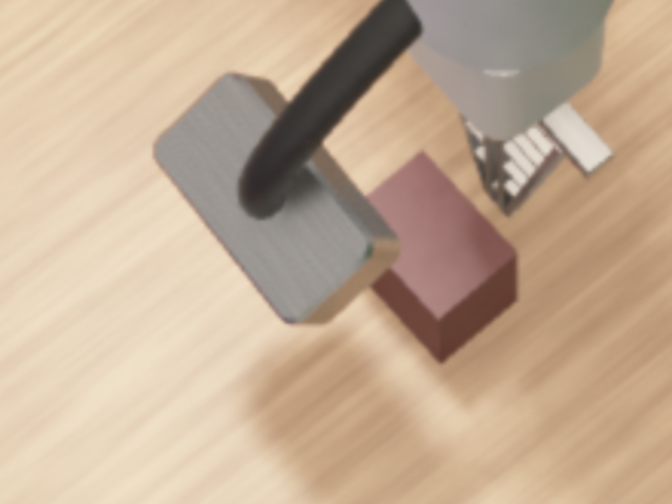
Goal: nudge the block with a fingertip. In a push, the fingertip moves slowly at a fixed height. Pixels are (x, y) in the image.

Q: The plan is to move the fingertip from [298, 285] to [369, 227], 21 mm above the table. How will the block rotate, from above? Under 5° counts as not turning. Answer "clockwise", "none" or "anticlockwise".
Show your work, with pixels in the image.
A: In the image, it goes mostly right.
The center of mass is at [431, 258].
The push's line passes above the center of mass.
Pushing right, above the center of mass, turns it clockwise.
Answer: clockwise
